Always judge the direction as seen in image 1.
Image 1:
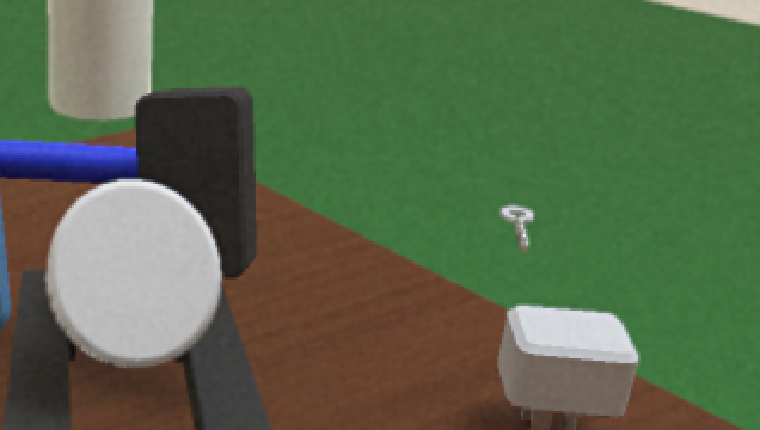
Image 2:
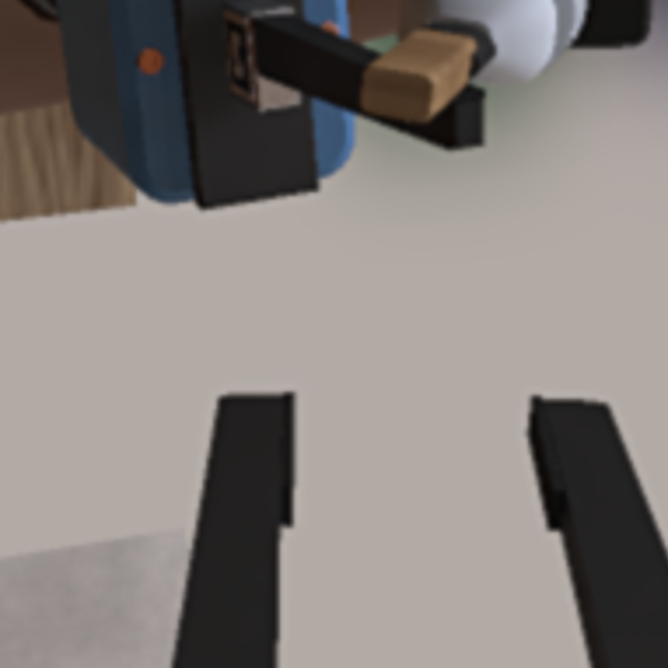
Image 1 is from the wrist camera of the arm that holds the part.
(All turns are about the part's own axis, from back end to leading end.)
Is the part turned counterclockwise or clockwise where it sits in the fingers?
Counterclockwise
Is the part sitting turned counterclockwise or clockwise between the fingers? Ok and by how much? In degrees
Counterclockwise, 10°
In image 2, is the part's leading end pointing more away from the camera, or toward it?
Toward
